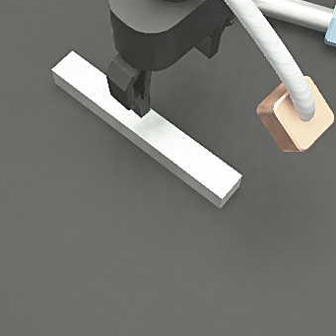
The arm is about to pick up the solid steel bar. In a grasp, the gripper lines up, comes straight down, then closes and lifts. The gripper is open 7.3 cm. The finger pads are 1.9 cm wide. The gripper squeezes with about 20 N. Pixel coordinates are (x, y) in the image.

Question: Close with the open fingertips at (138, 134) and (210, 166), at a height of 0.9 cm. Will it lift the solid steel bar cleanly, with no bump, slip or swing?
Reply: No.
